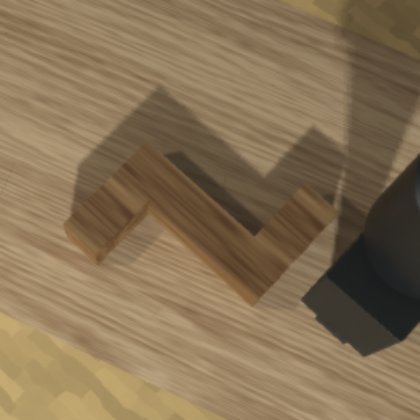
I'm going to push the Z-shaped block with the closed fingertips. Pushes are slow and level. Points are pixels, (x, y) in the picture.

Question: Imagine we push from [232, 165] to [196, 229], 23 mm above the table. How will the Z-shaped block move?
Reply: It slides along with almost no turn.

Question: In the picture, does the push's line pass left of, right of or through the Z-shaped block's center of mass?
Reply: Through it

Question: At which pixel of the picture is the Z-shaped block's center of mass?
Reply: [199, 224]

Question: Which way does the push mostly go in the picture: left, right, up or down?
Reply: down
